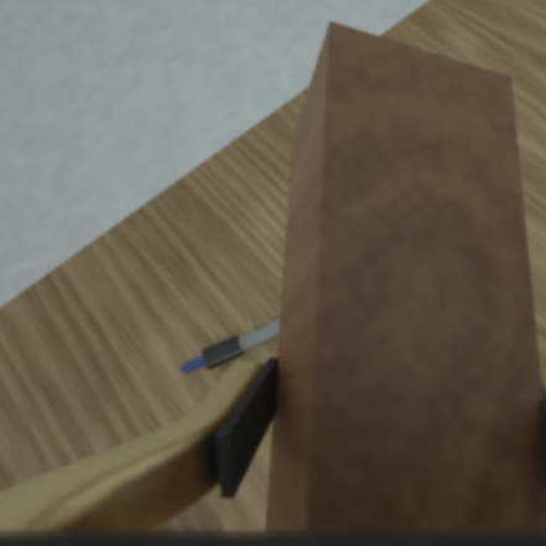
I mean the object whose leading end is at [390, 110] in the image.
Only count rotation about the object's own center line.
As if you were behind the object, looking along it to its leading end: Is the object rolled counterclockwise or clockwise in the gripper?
clockwise

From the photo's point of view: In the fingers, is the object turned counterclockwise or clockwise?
clockwise

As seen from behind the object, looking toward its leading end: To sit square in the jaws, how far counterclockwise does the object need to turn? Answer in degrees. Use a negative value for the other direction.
22

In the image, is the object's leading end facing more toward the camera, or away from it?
away

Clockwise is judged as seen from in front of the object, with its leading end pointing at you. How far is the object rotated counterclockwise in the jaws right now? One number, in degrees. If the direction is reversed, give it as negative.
22
